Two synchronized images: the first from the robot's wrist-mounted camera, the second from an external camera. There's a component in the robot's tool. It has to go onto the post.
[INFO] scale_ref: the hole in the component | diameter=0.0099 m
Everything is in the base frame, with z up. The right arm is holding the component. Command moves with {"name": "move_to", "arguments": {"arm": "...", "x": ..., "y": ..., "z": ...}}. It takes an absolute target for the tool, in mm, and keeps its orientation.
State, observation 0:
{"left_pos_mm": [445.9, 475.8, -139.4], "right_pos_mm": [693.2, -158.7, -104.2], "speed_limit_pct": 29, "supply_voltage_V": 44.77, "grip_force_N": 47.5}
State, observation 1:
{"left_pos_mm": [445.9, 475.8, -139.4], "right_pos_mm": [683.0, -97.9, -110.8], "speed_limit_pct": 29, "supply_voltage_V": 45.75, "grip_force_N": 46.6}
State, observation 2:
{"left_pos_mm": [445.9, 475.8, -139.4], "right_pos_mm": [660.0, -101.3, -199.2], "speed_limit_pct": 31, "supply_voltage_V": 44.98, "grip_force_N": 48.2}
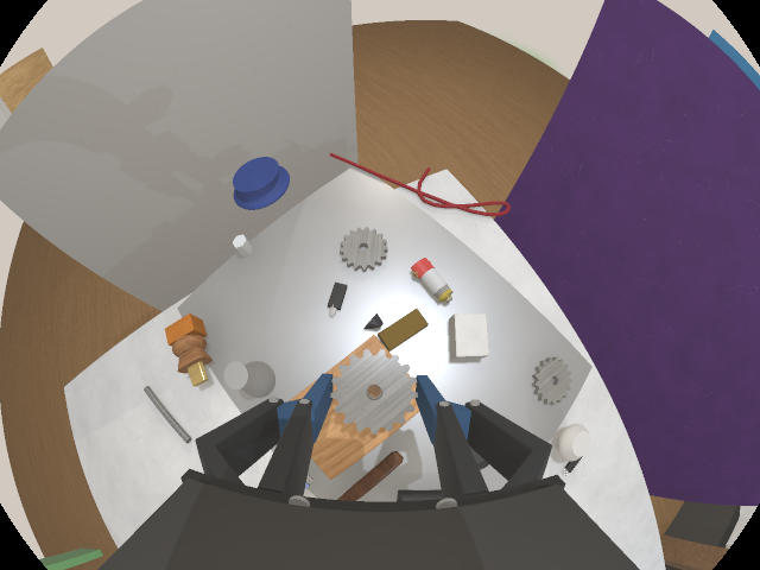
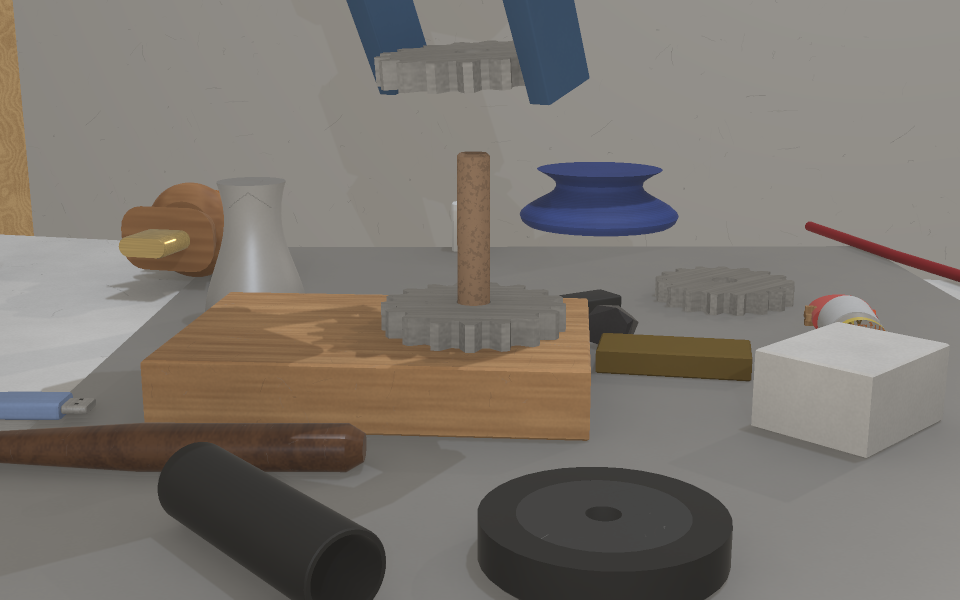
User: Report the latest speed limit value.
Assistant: 31%
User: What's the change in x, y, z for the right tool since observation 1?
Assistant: [-23.0, -3.4, -88.4]
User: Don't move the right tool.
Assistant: {"name": "move_to", "arguments": {"arm": "right", "x": 660.0, "y": -101.3, "z": -199.2}}
